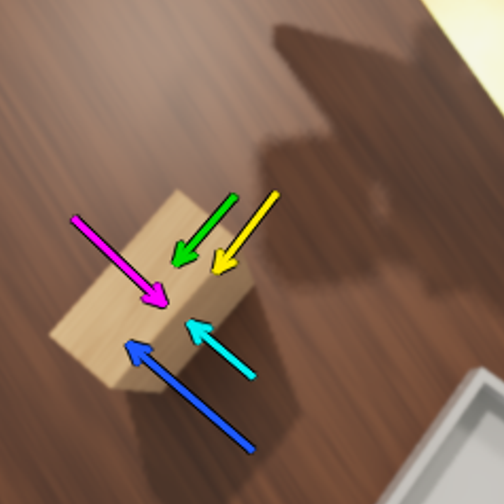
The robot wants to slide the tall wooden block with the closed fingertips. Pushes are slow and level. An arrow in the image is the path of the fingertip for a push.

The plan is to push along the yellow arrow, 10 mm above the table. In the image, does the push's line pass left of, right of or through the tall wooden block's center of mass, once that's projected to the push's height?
Through it

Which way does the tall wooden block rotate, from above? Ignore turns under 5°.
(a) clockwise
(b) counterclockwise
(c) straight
c
